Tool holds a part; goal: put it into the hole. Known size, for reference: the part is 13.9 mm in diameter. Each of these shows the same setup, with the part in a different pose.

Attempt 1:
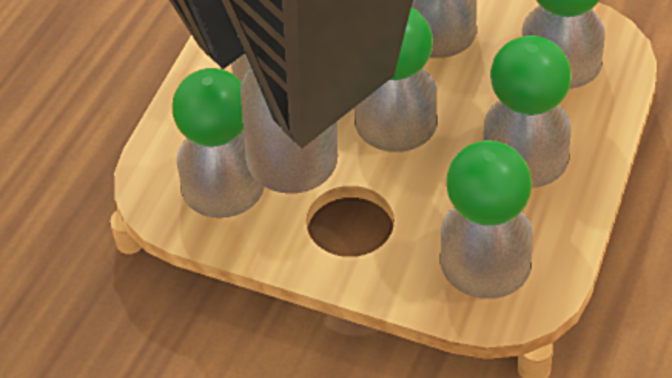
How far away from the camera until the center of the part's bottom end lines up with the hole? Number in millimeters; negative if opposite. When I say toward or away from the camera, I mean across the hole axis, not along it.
2.0
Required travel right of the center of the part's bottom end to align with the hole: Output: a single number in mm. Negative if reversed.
8.3
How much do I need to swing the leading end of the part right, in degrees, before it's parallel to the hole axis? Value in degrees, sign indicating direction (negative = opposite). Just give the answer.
2
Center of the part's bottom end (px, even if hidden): (292, 158)
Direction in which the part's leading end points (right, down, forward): [0.07, 0.70, 0.71]
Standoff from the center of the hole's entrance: 19.2 mm

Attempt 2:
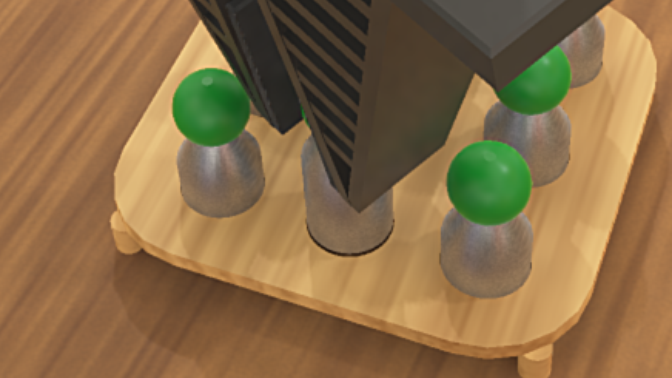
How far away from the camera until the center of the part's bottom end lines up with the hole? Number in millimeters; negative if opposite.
-0.1
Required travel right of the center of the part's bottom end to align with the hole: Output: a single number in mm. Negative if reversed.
0.0
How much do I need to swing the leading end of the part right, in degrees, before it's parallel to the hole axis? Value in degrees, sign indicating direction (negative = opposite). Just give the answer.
0
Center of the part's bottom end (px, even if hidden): (350, 219)
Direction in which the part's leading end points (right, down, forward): [0.10, 0.72, 0.69]
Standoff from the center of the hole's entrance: 0.2 mm

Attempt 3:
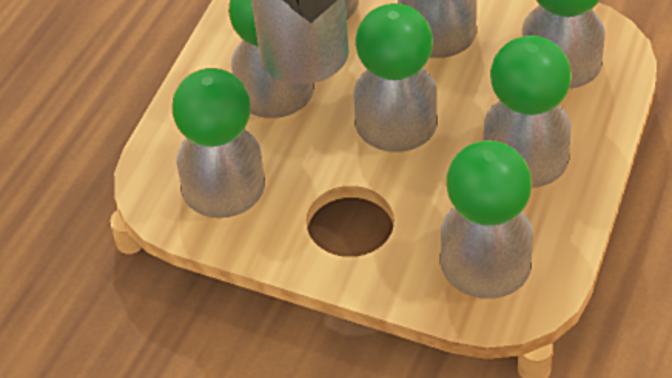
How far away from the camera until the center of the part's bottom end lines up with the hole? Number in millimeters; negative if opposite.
-12.9
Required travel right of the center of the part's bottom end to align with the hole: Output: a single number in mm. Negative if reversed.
5.3
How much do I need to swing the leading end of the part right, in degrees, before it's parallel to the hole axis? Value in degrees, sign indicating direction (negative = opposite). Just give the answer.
-1
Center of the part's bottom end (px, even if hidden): (304, 54)
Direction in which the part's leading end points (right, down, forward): [0.12, 0.74, 0.66]
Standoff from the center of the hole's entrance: 26.0 mm
